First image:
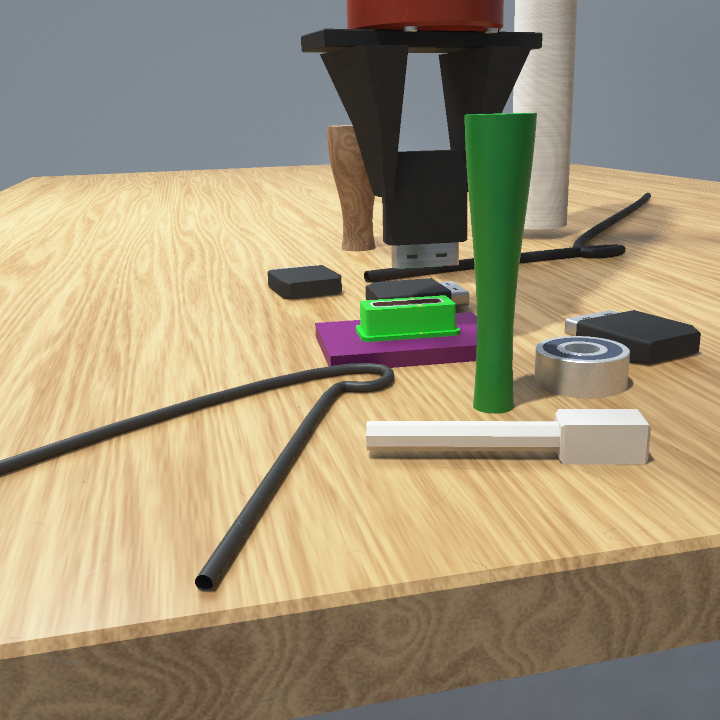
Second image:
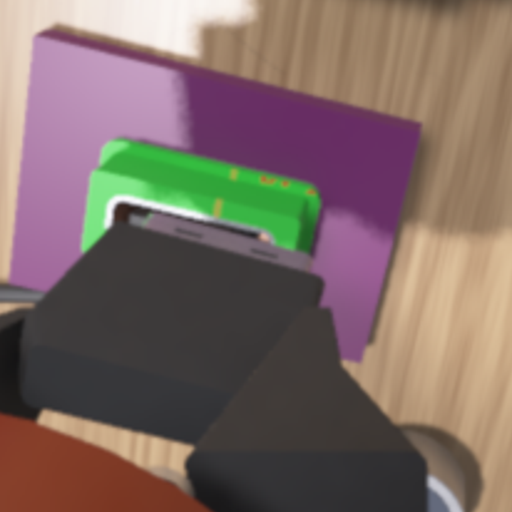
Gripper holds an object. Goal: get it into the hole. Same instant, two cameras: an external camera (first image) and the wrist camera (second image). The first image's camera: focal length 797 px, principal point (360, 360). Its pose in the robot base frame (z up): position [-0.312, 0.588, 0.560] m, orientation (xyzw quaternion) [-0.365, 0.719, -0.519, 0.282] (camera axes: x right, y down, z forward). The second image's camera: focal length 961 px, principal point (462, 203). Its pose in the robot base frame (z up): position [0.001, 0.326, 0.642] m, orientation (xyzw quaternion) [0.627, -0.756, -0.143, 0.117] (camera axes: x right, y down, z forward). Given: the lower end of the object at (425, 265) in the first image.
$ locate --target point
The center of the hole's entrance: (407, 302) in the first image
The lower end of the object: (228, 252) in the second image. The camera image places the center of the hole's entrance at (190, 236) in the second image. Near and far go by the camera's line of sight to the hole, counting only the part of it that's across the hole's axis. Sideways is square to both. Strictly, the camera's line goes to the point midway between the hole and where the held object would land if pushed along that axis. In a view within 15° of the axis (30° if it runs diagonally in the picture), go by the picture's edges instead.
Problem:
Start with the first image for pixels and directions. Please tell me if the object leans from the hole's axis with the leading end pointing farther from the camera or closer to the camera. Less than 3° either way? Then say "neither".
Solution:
neither

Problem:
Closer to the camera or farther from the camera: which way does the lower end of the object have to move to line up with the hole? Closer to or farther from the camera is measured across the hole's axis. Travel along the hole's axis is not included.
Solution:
Closer

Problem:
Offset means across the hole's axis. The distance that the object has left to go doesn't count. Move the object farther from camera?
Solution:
No

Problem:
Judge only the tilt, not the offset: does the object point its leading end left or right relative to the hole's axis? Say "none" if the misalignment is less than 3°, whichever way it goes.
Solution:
none

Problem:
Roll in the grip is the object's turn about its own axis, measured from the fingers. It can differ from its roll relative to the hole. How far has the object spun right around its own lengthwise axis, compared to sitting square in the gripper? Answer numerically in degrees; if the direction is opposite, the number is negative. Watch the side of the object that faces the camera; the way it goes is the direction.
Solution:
-17
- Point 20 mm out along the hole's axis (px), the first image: (406, 254)
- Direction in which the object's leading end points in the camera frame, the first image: [0.03, 0.96, 0.28]
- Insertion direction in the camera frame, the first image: [0.03, 0.95, 0.30]
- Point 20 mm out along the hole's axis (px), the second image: (157, 285)
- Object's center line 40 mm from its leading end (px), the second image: (157, 374)
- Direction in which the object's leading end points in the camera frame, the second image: [0.00, -0.34, 0.94]
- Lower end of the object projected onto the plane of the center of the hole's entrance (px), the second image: (246, 220)
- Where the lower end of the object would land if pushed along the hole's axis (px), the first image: (425, 298)
